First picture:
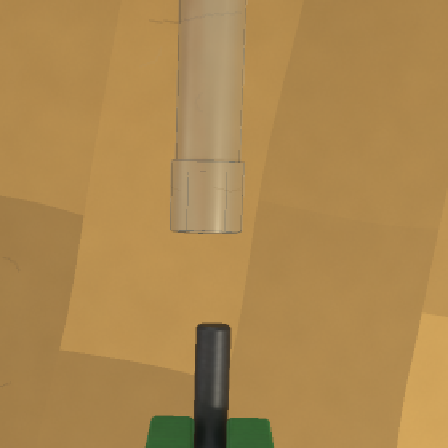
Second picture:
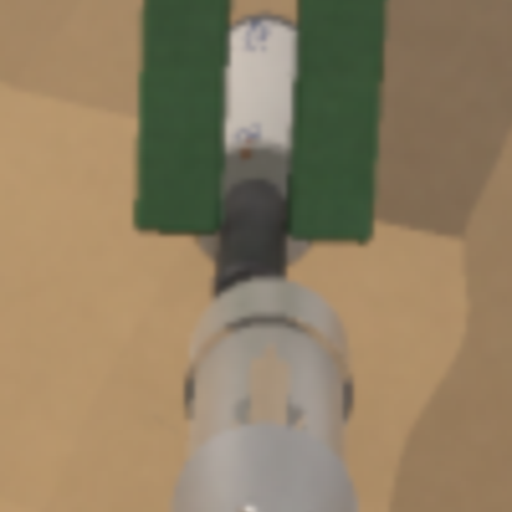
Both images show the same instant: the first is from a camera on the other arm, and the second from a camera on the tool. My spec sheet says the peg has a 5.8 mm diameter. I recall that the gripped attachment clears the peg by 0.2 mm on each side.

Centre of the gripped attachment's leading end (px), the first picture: (205, 232)
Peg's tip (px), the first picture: (213, 324)
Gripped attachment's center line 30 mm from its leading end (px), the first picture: (211, 30)
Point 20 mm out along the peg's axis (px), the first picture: (218, 199)
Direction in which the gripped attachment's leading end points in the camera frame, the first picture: [-0.03, 0.97, 0.25]
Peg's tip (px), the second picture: (248, 300)
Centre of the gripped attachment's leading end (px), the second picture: (269, 355)
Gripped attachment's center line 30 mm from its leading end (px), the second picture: (265, 477)
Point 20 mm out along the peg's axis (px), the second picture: (244, 366)
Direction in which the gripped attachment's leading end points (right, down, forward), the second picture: [0.02, -0.34, 0.94]
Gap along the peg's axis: 15 mm
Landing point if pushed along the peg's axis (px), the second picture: (271, 307)
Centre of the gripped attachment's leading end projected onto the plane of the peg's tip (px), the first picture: (202, 324)
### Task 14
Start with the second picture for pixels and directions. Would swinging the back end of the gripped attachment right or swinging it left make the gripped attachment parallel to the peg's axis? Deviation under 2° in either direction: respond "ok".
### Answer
ok
